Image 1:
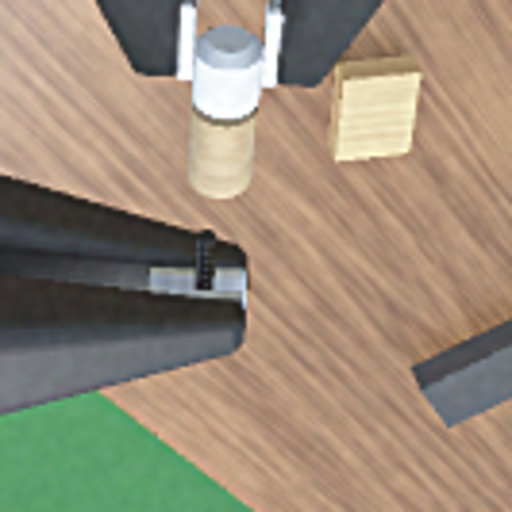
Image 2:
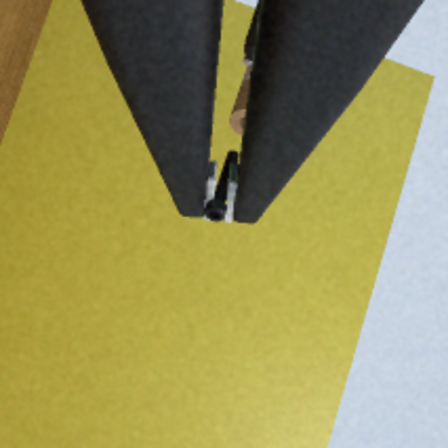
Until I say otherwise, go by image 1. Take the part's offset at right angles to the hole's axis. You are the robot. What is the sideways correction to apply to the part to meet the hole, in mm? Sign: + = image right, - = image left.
+1.1 mm
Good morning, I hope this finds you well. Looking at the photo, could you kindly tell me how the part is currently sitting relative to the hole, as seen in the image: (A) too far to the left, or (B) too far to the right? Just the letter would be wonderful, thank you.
A
